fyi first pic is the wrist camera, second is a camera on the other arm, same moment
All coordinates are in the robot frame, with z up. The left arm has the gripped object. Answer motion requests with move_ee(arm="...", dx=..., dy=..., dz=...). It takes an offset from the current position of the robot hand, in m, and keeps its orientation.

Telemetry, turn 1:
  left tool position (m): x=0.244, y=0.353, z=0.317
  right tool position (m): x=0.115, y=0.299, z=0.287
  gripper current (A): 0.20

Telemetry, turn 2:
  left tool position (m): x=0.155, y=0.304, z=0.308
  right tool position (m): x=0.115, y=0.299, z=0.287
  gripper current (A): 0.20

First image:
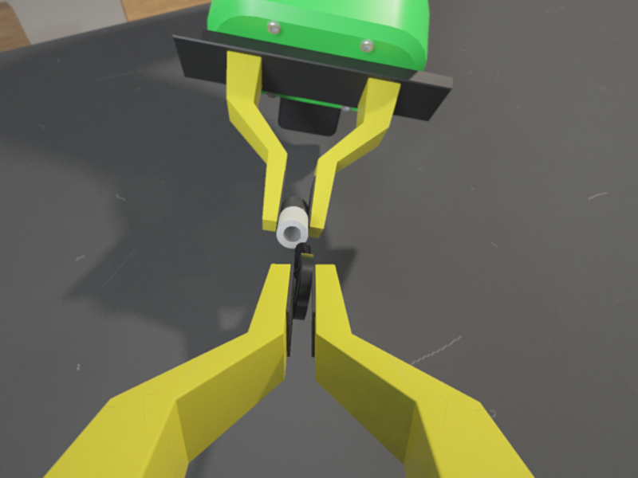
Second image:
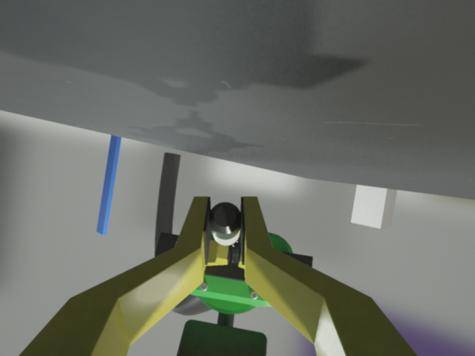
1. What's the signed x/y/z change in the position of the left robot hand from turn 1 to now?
x=-0.089, y=-0.049, z=-0.009
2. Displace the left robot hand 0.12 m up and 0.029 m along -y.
move_ee(arm="left", dx=0.000, dy=-0.029, dz=0.120)
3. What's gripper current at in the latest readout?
0.20 A
